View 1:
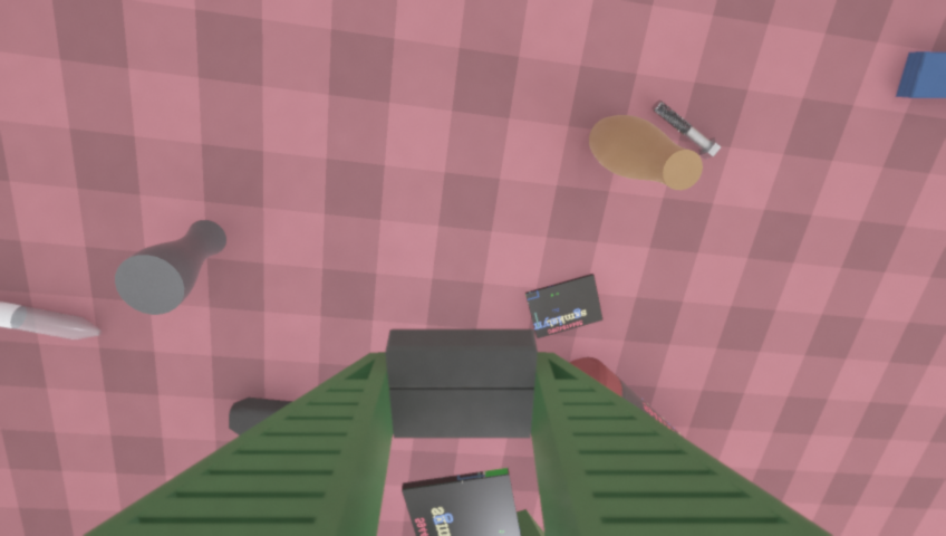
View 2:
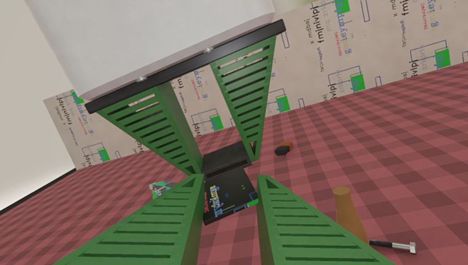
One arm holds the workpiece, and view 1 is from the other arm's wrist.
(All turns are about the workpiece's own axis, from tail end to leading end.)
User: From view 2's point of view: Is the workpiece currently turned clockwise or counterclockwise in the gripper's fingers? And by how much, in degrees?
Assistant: Counterclockwise, 21 degrees

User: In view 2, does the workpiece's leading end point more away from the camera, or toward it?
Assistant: Away

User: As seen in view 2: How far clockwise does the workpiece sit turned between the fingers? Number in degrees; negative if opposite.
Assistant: -21

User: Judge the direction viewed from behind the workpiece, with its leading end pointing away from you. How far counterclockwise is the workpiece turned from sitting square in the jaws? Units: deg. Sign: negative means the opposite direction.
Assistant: 21
